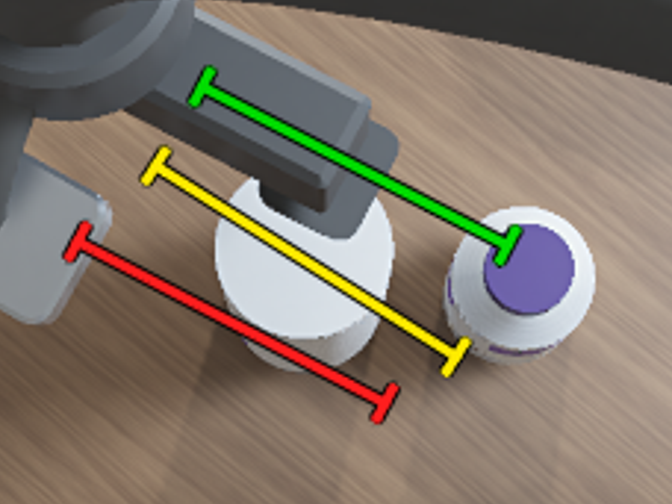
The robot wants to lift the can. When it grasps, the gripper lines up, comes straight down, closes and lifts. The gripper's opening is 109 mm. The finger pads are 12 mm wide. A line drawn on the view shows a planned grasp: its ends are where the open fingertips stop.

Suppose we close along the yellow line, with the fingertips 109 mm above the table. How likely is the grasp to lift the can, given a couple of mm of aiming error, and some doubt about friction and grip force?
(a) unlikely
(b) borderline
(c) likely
c
